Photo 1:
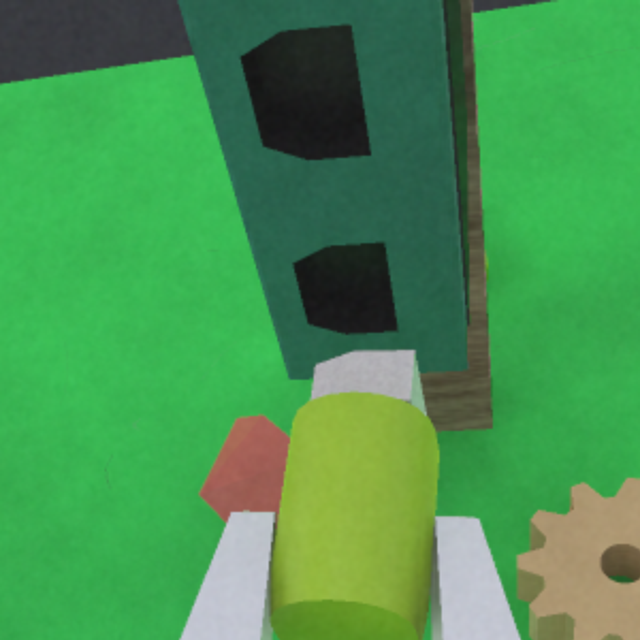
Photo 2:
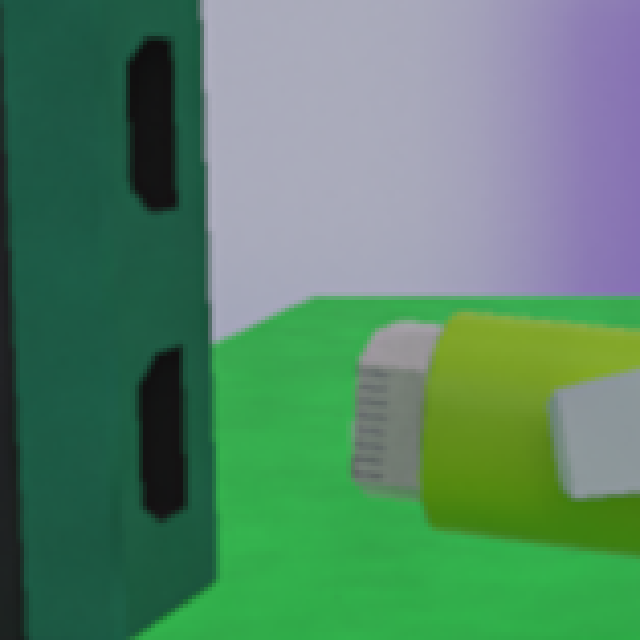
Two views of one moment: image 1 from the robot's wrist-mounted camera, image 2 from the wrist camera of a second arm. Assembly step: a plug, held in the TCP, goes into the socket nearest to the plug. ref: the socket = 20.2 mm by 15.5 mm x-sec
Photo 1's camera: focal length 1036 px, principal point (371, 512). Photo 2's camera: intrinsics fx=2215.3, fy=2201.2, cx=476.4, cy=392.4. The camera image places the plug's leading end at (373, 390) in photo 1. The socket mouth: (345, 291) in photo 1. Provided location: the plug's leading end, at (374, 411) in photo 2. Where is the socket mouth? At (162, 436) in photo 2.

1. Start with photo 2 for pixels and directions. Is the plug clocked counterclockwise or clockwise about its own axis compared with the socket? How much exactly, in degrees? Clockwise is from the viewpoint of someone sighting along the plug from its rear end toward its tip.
counterclockwise, 1°

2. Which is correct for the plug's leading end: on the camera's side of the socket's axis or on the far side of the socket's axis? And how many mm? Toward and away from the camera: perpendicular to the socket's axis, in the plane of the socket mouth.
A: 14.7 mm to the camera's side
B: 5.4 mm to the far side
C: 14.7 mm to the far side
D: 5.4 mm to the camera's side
B

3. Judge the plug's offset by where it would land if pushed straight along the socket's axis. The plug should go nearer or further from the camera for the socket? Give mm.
Nearer, 5.4 mm.

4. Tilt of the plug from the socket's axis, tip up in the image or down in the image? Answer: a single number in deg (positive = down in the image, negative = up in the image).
-5

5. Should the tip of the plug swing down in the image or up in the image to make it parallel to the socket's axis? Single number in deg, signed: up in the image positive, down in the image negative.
-5
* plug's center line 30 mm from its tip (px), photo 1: (353, 569)
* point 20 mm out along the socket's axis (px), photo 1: (338, 383)
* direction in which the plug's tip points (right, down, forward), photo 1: [0.09, -0.88, 0.47]
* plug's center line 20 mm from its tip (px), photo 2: (538, 431)
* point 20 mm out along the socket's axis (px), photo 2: (326, 441)
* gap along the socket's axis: 24.2 mm
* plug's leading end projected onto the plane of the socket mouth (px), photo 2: (179, 406)
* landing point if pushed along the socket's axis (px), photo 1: (379, 277)

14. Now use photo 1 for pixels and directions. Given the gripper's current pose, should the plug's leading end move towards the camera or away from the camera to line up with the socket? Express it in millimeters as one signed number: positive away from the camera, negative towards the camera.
3.7

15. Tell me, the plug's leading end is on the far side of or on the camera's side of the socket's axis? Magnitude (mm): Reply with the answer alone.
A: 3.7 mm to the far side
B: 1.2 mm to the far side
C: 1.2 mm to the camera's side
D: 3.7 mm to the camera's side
D
